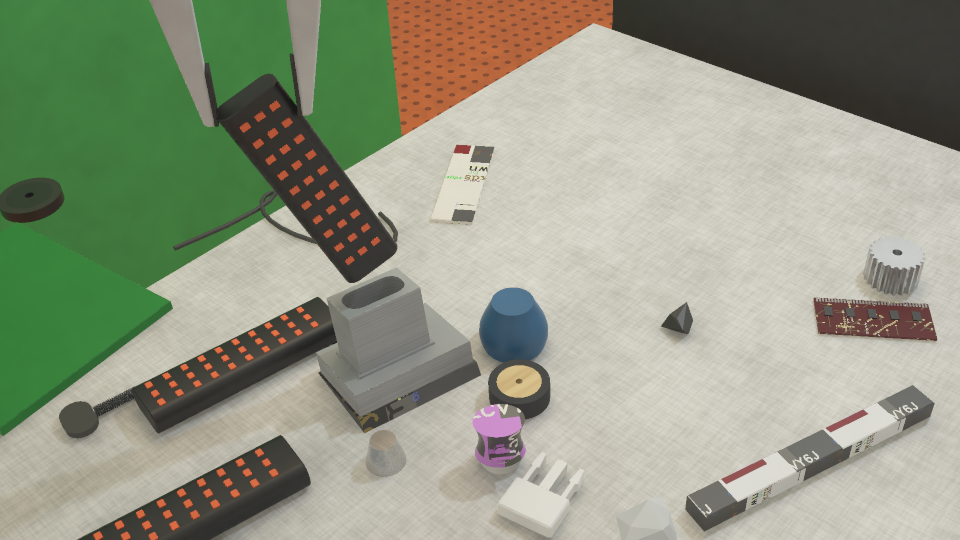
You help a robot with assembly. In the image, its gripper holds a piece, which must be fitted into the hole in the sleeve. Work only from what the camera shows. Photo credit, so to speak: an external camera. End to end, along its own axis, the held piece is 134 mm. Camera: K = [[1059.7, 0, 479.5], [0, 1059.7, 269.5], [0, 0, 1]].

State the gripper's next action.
Tilt the piece's tail end 20 deg to the right and 9 deg further from the camera, pivoting on its tip. Turn it 8 deg anticlockwise, as seen from its tail end. Shift the piece 2.7 mm to the left and 1.2 mm nearer to the camera. Then push it straight in.
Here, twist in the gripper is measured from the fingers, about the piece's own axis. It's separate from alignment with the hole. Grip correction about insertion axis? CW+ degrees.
+16°
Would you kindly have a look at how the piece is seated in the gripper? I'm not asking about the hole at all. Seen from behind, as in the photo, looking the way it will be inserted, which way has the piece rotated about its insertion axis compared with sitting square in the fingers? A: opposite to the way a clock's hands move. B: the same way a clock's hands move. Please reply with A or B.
A
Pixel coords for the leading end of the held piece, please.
(371, 261)
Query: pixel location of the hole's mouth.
(373, 292)
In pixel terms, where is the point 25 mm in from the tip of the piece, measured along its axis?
(350, 234)
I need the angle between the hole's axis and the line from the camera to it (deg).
57 deg
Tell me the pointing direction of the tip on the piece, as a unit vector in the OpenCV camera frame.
[0.42, 0.63, 0.66]
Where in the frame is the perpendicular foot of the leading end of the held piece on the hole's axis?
(367, 263)
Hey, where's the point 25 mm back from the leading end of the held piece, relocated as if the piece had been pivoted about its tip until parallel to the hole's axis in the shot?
(363, 225)
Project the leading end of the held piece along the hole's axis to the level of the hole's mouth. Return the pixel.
(377, 290)
